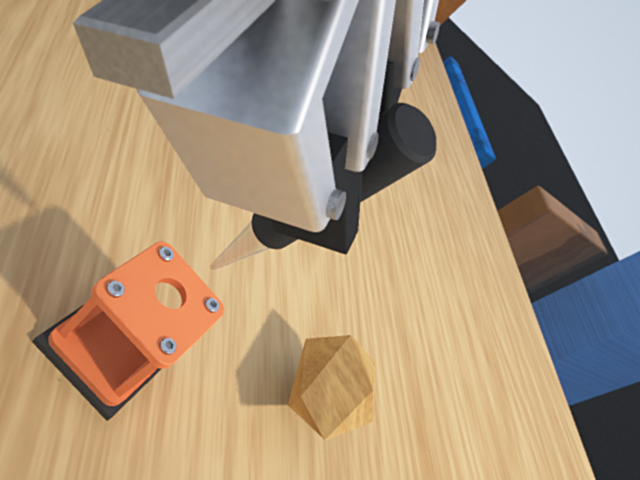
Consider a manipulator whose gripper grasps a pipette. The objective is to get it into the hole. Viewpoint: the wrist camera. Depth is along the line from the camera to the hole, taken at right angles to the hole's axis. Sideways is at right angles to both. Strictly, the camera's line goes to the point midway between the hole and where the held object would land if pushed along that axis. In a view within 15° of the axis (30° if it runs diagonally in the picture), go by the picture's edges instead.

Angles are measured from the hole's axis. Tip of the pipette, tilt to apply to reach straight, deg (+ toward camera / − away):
16°
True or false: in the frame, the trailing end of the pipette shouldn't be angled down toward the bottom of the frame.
True
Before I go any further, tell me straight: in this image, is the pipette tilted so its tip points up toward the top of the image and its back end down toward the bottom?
Yes
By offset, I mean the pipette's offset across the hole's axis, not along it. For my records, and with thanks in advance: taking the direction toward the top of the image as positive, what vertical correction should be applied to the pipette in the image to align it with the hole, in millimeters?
+3 mm
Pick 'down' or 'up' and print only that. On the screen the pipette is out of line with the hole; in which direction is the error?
down
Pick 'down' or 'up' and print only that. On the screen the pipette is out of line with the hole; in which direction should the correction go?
up
